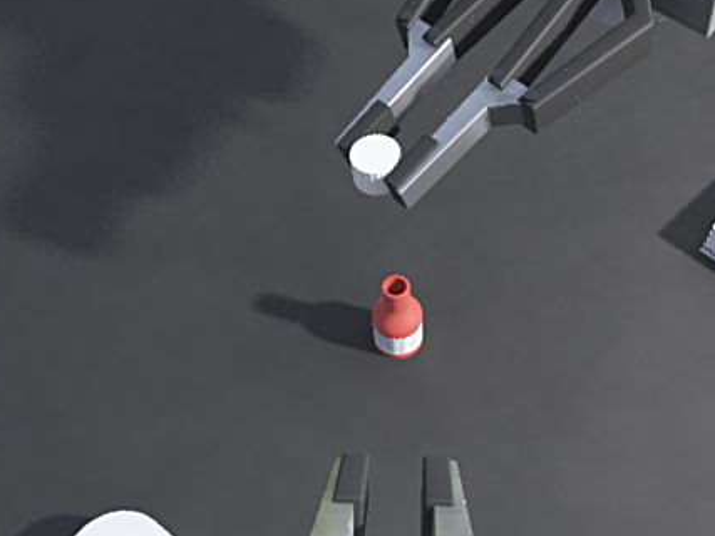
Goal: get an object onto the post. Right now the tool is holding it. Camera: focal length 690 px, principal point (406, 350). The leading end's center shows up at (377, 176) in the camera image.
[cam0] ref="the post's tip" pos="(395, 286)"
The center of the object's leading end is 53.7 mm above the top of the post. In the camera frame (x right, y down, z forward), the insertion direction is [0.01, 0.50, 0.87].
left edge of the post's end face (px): (382, 287)
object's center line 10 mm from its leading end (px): (375, 157)
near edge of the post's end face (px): (396, 297)
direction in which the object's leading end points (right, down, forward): [0.03, 0.46, 0.89]
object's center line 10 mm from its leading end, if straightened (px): (376, 156)

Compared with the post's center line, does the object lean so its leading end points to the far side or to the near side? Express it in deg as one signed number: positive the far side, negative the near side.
3

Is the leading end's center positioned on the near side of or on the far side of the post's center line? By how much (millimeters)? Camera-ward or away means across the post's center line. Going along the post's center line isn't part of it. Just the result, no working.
far side, 13 mm

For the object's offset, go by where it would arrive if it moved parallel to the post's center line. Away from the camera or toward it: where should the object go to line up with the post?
Toward it

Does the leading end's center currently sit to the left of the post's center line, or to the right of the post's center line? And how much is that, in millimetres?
left, 5 mm
